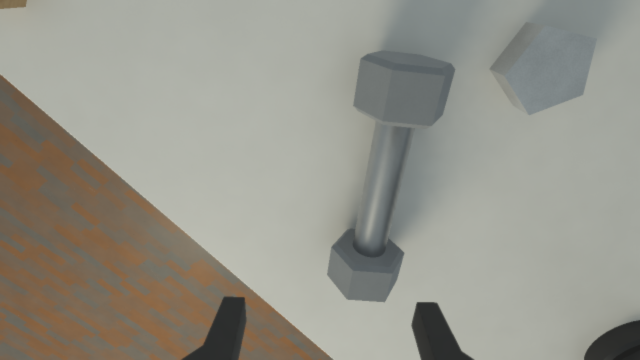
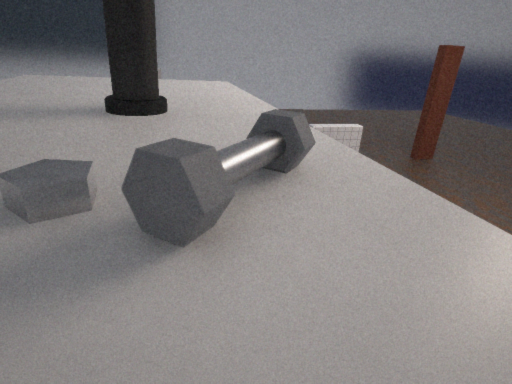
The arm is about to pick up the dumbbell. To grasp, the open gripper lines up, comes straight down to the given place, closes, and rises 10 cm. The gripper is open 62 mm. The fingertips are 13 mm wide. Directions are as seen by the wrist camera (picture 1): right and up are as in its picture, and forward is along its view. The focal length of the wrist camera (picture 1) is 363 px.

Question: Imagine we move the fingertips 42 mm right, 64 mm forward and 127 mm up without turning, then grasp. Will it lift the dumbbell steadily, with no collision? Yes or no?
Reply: No

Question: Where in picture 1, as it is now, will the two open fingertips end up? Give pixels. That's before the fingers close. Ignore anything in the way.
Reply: (347, 32) and (460, 38)

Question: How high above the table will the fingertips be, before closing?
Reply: 24 mm
